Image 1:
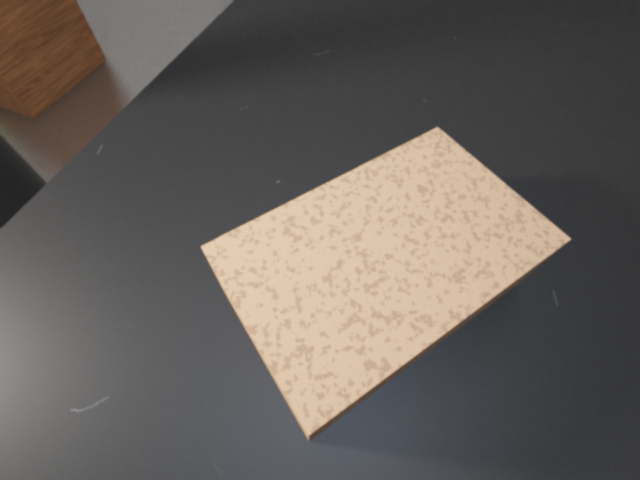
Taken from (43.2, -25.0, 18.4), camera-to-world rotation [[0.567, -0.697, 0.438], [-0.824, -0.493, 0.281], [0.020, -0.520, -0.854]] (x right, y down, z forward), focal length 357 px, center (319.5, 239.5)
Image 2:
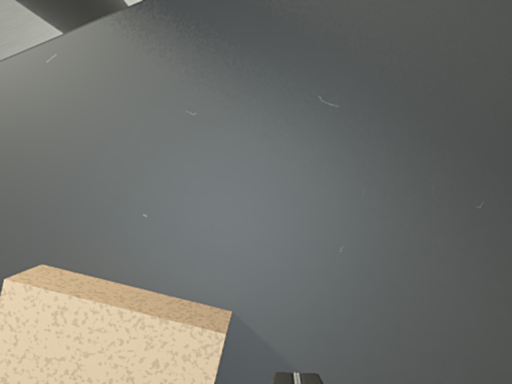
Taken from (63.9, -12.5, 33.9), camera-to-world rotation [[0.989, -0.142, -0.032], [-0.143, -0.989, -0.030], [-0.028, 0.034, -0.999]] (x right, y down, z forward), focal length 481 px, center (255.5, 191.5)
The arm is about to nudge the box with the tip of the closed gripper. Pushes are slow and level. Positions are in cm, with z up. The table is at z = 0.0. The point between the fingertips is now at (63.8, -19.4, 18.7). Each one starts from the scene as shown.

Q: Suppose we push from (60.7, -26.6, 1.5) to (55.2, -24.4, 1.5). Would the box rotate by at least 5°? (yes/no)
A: no

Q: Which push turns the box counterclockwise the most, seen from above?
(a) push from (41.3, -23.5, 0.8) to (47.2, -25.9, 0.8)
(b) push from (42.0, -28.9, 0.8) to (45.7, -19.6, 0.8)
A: (a)

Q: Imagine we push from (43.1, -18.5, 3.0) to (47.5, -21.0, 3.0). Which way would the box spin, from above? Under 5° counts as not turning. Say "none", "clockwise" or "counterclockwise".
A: none

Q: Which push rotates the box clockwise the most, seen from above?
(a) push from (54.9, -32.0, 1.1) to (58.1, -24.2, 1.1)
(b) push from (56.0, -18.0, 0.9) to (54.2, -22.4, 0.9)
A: (b)

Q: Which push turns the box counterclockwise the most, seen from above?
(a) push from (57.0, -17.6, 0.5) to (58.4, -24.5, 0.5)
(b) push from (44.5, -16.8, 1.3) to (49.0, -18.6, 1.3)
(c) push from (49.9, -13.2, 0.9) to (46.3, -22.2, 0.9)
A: (c)
